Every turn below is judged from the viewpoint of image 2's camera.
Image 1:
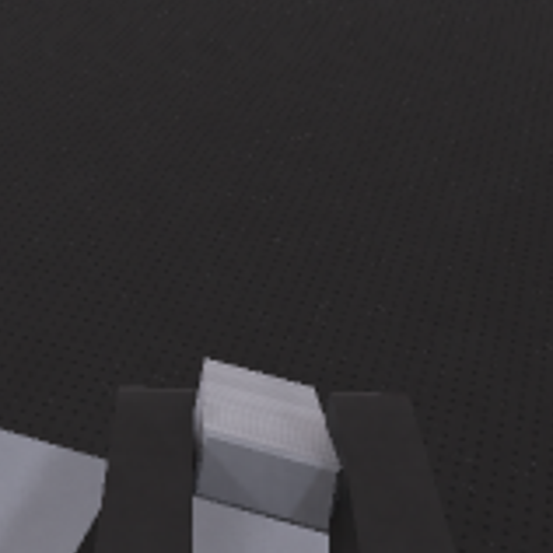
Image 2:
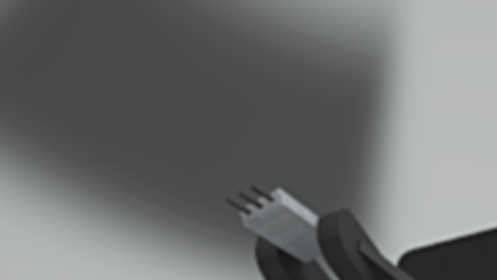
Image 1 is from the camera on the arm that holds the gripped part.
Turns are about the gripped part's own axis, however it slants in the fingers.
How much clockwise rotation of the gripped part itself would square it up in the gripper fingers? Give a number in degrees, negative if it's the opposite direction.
12
